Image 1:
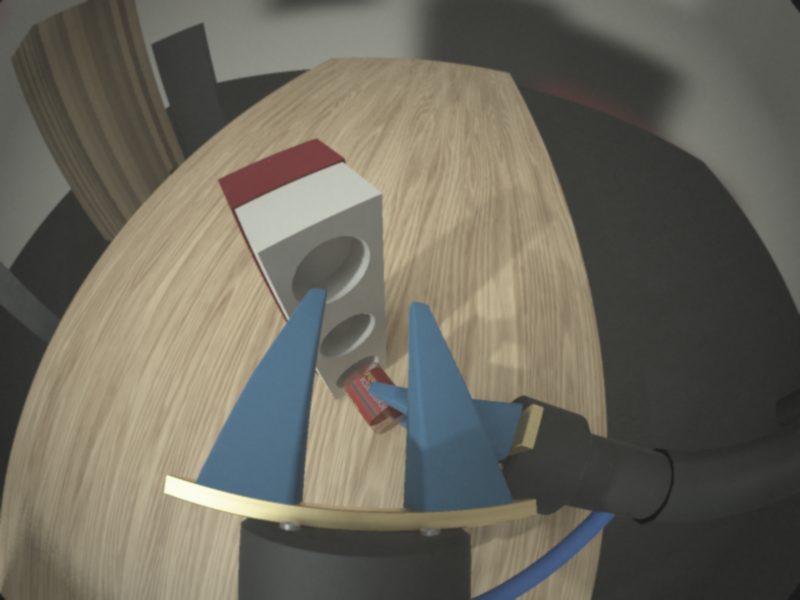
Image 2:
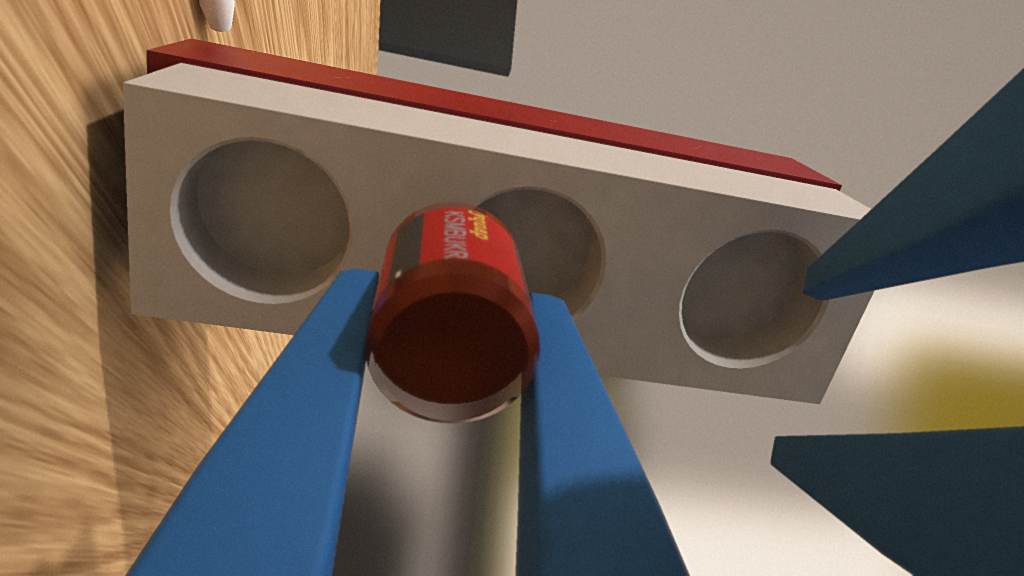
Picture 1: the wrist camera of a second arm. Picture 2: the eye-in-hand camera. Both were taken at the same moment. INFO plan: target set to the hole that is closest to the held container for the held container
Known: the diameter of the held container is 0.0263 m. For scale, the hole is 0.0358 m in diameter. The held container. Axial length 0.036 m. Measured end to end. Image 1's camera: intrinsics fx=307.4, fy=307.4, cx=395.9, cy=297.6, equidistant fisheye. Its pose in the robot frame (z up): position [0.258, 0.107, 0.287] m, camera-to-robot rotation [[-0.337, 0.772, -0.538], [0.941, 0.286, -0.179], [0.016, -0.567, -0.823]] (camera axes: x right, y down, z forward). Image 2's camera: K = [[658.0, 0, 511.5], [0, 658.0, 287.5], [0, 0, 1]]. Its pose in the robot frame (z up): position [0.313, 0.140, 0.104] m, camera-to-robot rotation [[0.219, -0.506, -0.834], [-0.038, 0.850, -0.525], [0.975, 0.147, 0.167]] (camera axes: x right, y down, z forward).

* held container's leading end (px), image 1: [359, 374]
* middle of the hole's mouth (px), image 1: [348, 336]
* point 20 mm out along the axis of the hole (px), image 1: [367, 363]
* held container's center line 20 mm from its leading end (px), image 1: [378, 400]
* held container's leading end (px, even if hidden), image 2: [452, 262]
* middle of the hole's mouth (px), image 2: [525, 266]
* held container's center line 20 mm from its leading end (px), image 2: [453, 308]
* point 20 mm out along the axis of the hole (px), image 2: [535, 306]
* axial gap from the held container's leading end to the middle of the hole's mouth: 16 mm
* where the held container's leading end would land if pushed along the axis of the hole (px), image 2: [451, 233]
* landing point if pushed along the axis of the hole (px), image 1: [344, 354]
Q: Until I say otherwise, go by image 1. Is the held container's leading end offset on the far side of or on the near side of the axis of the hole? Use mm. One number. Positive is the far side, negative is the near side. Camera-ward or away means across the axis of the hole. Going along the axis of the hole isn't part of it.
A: +17
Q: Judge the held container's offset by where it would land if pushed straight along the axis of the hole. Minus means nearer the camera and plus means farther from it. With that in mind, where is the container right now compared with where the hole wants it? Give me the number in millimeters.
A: +17 mm
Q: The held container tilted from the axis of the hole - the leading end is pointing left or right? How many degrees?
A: 0 deg
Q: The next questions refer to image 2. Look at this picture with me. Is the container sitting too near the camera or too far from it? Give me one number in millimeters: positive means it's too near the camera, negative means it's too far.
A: +11 mm
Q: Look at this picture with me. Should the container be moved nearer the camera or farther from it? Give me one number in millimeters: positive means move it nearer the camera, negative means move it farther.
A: -11 mm
